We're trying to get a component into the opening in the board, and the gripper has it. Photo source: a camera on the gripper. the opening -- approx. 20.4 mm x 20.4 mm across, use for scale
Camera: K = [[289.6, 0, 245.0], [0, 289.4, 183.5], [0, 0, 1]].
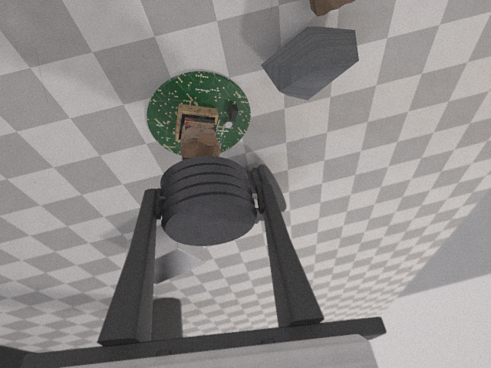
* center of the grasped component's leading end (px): (197, 129)
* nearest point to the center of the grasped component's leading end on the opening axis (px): (197, 132)
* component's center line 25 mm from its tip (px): (201, 158)
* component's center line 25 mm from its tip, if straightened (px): (201, 158)
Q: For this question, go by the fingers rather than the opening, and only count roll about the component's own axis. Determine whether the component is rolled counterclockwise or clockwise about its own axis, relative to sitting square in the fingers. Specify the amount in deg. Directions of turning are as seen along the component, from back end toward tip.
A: 12° clockwise
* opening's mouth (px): (196, 128)
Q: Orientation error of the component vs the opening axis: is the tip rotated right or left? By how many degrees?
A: 0°
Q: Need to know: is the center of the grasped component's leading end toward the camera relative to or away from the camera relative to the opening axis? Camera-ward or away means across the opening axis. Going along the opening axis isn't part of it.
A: toward
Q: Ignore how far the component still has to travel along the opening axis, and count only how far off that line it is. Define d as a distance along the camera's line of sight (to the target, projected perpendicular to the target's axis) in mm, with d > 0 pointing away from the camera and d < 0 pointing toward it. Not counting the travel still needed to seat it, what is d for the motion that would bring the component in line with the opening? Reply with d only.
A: 2.1
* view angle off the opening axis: 39°
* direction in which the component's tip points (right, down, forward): [-0.20, -0.76, 0.62]
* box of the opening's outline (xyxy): [178, 113, 215, 142]
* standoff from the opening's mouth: 3.6 mm
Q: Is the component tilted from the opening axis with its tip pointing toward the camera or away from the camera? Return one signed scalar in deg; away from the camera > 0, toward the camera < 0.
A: 0
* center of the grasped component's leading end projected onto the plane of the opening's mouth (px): (197, 126)
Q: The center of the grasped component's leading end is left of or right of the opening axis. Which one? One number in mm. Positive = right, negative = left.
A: 0.6
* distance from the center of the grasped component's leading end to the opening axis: 2.2 mm
